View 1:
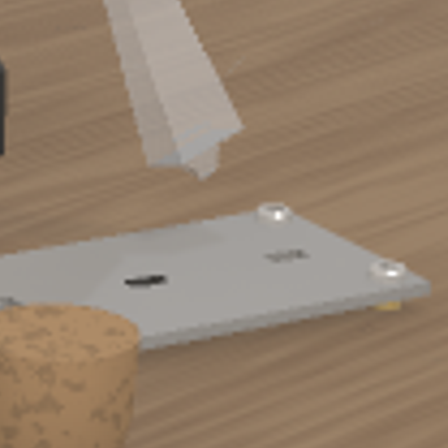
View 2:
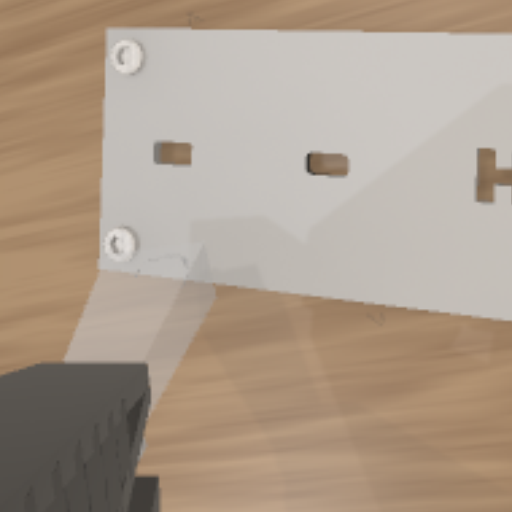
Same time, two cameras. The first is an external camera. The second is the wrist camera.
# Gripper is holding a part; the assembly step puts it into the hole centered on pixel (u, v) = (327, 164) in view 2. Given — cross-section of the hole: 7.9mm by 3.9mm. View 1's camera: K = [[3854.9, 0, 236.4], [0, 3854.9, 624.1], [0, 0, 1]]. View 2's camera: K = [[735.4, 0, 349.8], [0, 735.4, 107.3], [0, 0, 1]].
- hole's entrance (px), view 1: [146, 281]
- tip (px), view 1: [206, 175]
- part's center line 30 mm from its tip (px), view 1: [148, 22]
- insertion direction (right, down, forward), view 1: [-0.05, 0.91, 0.42]
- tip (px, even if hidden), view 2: [170, 259]
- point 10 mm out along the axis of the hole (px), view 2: [307, 169]
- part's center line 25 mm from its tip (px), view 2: [127, 348]
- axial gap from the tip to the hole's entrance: 11 mm
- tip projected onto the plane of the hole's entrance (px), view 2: [202, 246]
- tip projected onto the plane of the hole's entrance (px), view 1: [203, 234]
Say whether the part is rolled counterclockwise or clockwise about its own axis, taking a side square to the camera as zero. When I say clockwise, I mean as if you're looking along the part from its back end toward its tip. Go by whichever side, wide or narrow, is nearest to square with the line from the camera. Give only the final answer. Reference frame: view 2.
counterclockwise
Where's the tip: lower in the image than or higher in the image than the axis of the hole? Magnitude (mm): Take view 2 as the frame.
lower, 7 mm
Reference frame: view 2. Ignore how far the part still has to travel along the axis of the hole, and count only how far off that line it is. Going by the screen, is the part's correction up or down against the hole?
The correction is up on the screen.
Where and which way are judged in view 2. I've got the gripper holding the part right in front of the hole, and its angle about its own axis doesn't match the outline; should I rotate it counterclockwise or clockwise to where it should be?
Rotate it 8° clockwise.
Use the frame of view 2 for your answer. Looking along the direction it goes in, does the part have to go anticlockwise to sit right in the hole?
No
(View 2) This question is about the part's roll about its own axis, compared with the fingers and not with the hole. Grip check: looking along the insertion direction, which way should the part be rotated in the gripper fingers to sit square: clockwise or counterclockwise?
Clockwise
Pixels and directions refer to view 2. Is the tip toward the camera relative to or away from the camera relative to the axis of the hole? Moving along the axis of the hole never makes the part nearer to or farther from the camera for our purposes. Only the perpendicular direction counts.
away
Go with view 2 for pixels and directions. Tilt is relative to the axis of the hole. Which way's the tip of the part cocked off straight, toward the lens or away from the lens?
Away
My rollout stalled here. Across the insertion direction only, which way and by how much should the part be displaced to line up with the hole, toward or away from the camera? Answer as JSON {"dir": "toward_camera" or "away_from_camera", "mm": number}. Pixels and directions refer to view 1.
{"dir": "toward_camera", "mm": 27}
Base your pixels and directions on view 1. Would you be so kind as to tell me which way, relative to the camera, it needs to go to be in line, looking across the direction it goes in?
Toward the camera
